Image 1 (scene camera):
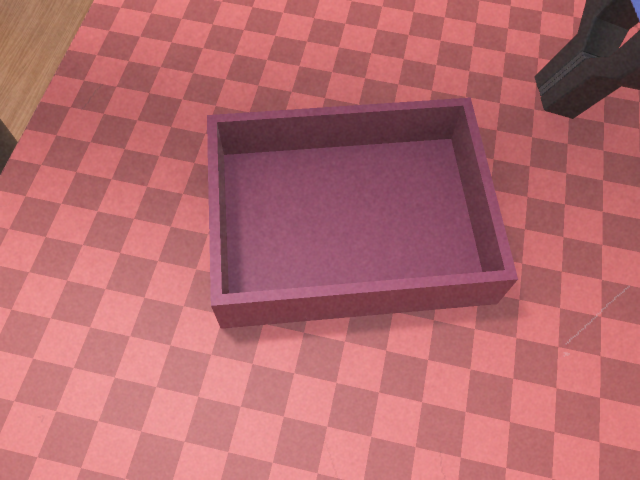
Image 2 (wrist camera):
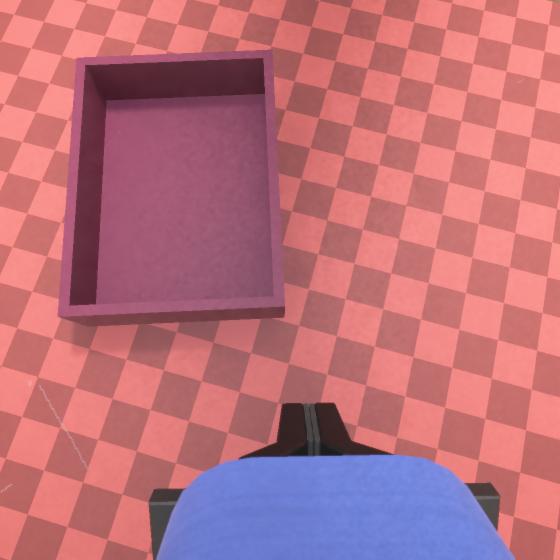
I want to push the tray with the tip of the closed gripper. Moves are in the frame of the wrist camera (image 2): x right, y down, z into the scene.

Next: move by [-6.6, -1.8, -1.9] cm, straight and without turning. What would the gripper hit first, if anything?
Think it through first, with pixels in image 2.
Path of the gripper's tip: [308, 425] to [112, 389]
Height above the table: 1.4 cm to 3.7 cm
Nothing is in the way.
Answer: Nothing
